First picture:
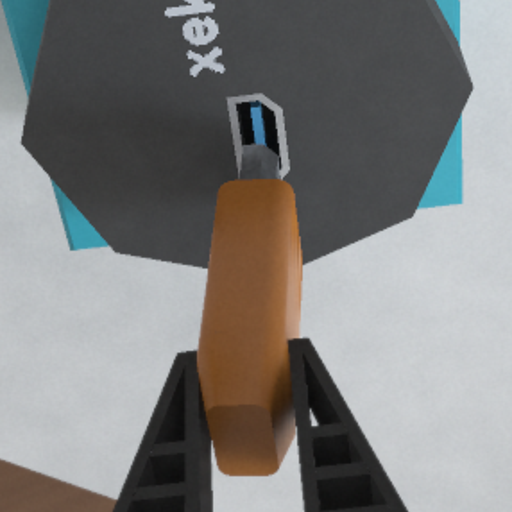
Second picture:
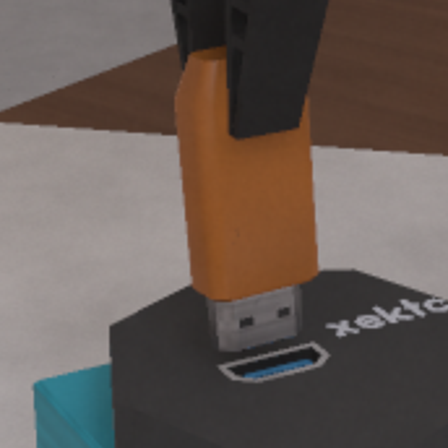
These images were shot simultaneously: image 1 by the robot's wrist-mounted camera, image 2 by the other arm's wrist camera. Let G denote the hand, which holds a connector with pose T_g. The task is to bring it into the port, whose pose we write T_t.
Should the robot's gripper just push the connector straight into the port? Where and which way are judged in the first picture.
No. Tilt the connector's back end 7° right, pivoting on its tip. Shift the connector 3 mm to the near side. Then guide it straight in.
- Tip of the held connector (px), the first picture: (265, 181)
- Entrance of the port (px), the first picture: (260, 142)
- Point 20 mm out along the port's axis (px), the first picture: (268, 238)
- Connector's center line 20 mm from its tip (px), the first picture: (256, 287)
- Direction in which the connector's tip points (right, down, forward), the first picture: [0.07, -0.62, 0.78]
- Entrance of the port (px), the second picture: (277, 364)
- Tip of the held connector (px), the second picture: (260, 339)
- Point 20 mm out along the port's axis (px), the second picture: (279, 241)
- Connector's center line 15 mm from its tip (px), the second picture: (252, 243)
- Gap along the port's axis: 5 mm
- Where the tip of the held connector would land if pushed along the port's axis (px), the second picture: (260, 369)
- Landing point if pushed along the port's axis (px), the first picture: (263, 159)

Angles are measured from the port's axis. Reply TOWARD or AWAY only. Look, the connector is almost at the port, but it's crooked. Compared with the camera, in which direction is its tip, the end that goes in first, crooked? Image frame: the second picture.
TOWARD
